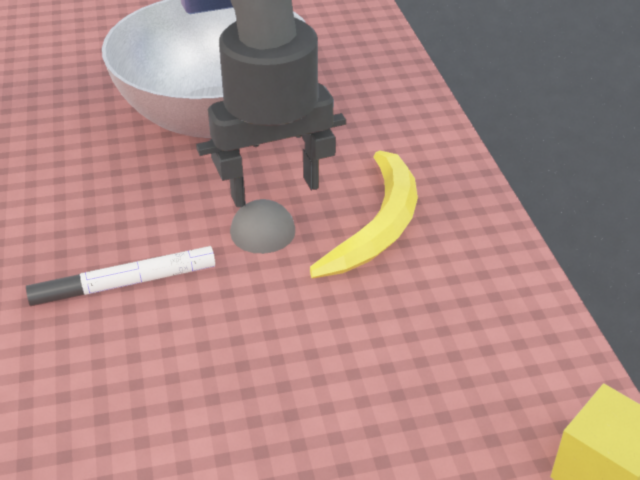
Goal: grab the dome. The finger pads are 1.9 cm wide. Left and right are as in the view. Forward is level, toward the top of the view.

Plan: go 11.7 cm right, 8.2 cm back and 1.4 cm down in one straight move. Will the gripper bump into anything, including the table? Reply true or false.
true
